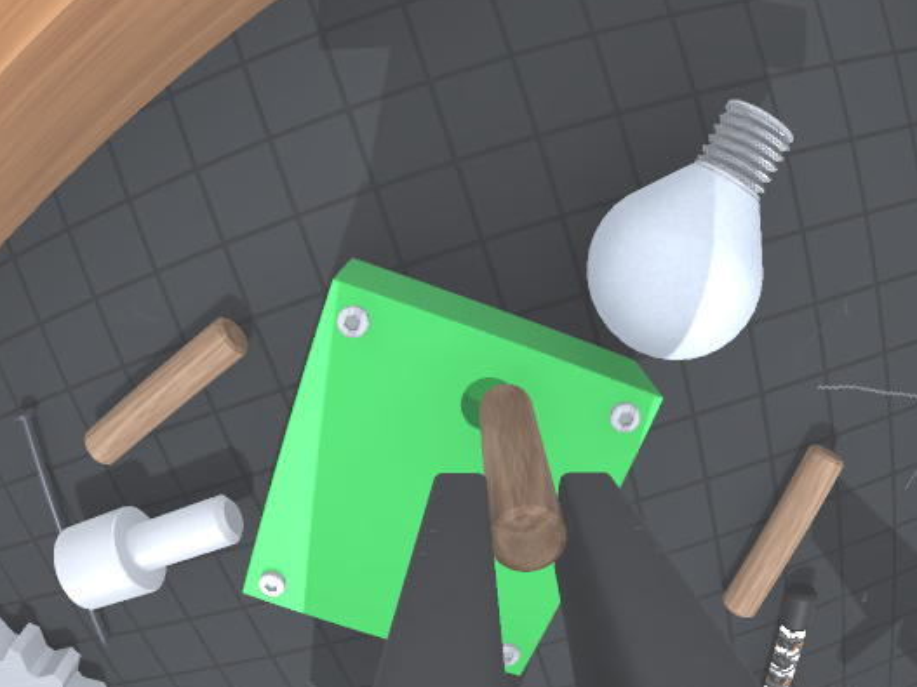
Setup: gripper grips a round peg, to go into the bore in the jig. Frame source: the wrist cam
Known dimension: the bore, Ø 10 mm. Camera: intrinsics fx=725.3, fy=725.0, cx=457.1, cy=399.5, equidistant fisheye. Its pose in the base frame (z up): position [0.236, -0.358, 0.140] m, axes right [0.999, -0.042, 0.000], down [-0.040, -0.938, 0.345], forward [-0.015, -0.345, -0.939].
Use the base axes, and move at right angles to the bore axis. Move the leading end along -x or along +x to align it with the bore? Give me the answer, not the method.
-x
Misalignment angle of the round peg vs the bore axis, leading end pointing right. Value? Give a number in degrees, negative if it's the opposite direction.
0
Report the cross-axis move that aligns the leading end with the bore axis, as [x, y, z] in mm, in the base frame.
[-2.7, 0.3, 0.0]
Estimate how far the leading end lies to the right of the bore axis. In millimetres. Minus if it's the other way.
+2.7
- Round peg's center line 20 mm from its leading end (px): (513, 456)
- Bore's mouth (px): (489, 404)
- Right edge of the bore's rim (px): (517, 400)
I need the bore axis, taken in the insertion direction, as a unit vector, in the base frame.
[0.00, 0.00, -1.00]
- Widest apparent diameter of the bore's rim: 57 px
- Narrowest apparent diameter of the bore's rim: 53 px
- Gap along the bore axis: 1.0 mm
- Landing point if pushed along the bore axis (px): (505, 405)
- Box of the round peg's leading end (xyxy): [483, 387, 527, 428]
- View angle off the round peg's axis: 21 degrees
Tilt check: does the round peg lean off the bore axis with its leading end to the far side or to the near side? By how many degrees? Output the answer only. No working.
0 degrees
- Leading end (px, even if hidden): (505, 407)
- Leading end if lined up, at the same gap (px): (489, 406)
